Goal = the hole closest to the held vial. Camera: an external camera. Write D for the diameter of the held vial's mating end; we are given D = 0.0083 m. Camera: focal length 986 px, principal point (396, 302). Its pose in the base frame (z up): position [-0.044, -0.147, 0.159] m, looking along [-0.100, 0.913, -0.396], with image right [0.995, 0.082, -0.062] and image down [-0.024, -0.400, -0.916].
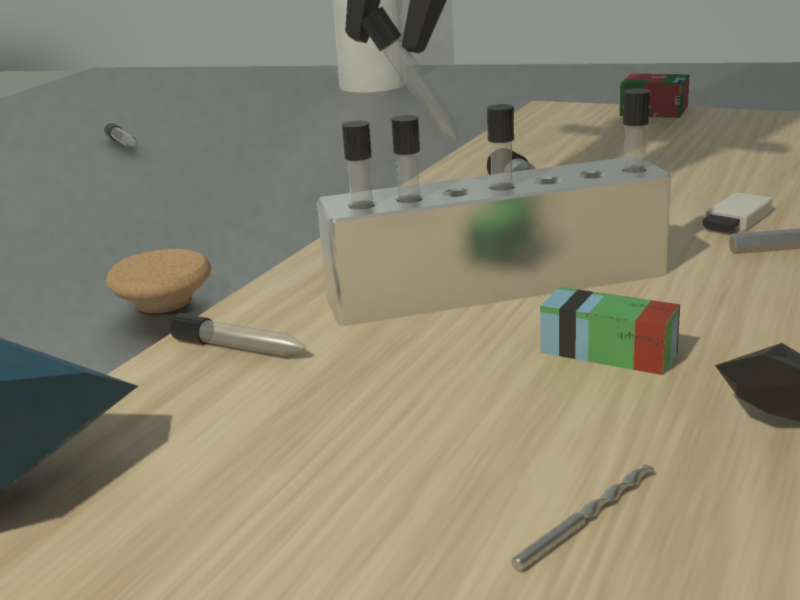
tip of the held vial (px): (456, 139)
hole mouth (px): (456, 192)
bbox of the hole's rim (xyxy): [443, 188, 468, 196]
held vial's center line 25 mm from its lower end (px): (419, 85)
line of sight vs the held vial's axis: 88°
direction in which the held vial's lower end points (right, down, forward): [0.57, 0.81, 0.13]
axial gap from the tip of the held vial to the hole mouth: 21.0 mm
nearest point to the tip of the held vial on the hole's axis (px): (454, 140)
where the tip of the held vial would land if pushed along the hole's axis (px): (458, 192)
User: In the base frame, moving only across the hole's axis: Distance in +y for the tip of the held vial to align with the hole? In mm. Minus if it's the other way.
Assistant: -0.2
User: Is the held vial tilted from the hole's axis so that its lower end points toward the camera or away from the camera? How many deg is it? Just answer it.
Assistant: toward, 12°
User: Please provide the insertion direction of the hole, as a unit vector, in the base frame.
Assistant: [0.00, 0.00, -1.00]
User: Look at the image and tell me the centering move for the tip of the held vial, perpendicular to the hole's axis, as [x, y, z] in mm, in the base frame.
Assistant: [-0.8, -0.2, 0.0]
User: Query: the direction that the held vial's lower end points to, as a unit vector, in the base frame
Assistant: [0.54, -0.16, -0.83]
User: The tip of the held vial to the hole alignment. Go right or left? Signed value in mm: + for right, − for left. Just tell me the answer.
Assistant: -0.8
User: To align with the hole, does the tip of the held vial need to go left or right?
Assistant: left
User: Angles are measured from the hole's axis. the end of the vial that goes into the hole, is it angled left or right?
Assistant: right
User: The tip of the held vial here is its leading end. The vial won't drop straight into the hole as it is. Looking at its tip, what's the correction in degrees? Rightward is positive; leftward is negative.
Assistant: -32°
